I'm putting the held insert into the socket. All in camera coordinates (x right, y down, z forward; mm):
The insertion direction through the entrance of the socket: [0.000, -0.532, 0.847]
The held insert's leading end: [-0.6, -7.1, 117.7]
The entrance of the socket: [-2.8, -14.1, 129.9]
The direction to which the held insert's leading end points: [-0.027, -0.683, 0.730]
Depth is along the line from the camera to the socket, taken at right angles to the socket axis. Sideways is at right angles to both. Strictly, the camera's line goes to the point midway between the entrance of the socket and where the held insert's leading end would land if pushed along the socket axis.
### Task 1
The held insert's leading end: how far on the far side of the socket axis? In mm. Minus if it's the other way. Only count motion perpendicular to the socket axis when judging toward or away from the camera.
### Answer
-1

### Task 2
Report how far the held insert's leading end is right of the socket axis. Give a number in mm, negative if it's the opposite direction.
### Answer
2

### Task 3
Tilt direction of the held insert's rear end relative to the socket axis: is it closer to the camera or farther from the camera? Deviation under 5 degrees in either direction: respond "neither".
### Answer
Farther

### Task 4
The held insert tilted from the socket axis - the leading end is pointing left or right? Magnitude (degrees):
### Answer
Left, 2 degrees
